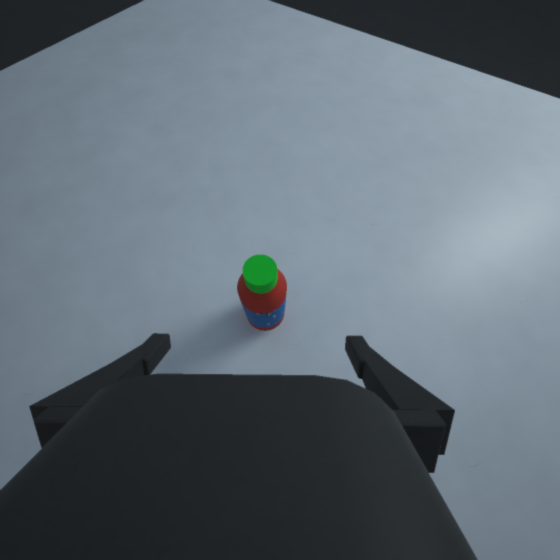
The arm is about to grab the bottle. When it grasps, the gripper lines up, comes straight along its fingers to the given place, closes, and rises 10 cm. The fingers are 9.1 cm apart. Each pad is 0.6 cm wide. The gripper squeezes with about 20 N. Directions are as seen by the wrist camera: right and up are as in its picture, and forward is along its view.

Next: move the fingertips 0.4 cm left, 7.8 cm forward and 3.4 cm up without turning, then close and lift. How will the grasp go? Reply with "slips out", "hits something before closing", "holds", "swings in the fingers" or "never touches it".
holds
